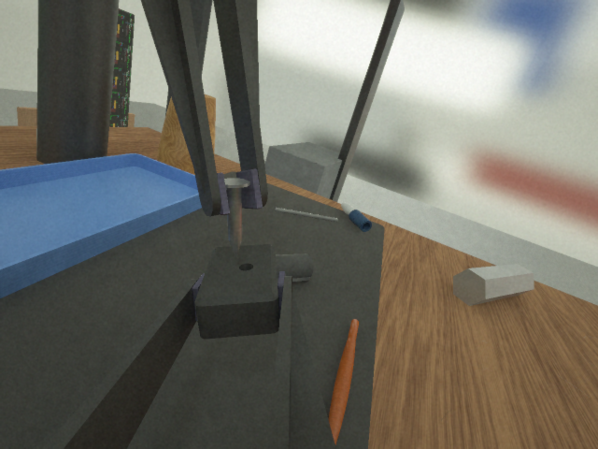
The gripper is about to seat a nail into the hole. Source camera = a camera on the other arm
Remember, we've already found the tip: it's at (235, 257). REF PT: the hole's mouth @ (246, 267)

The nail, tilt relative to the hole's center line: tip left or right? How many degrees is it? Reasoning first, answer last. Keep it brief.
Tip at (235, 257)
20 mm back along its center line: (234, 207)
If it were straight, that would be at (230, 208)
The difference has a component of 3.6 px right
At about 2.78 px/mm, that's 3.6 / 2.78 = 1.3 mm
Its rear end leans asin(1.3 / 20) = 4° that way, so its tip points left
Answer: Left, 4°
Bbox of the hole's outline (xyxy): [238, 263, 253, 270]
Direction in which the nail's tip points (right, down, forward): [-0.04, 0.94, 0.34]
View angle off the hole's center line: 61°
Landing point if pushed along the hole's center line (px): (237, 269)
